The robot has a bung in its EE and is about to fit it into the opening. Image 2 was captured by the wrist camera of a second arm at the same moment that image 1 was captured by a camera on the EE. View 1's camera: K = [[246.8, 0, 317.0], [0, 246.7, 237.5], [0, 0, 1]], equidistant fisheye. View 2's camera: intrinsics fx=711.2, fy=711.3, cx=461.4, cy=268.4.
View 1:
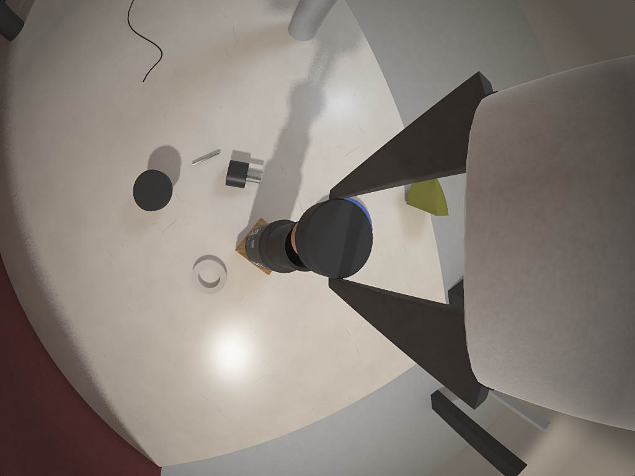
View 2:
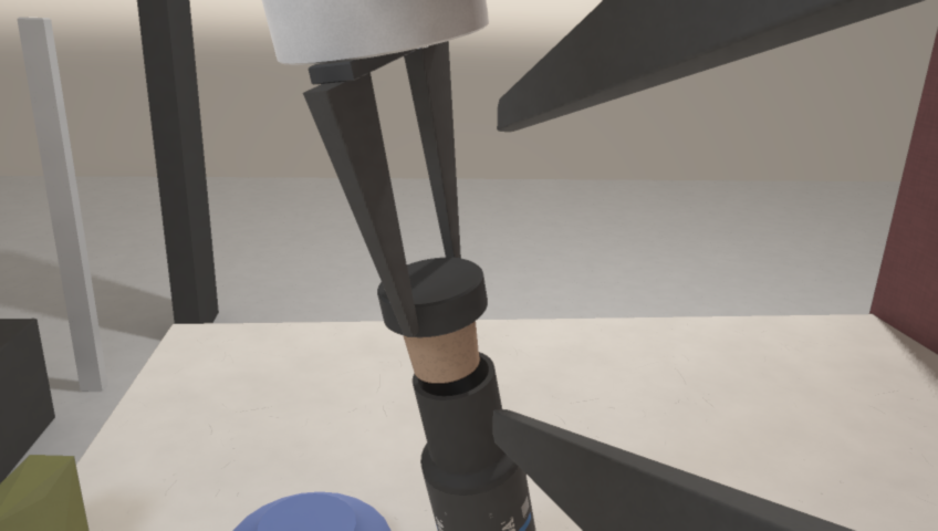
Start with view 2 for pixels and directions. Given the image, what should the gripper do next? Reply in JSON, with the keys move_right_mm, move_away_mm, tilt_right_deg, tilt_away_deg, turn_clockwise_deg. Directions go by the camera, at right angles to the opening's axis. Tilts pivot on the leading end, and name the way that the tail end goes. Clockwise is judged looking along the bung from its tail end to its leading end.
{"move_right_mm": 2.1, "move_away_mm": 5.0, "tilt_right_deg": -1, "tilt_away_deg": -2, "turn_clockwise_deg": 0}
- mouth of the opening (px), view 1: [306, 245]
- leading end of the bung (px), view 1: [310, 238]
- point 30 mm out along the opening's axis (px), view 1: [324, 245]
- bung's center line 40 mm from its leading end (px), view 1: [339, 238]
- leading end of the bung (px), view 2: [446, 363]
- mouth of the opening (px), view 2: [453, 373]
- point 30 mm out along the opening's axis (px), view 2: [441, 319]
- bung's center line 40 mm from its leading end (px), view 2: [431, 286]
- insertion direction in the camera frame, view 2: [0.17, 0.88, 0.45]
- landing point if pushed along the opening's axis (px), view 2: [450, 380]
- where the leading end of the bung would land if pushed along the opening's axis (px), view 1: [305, 238]
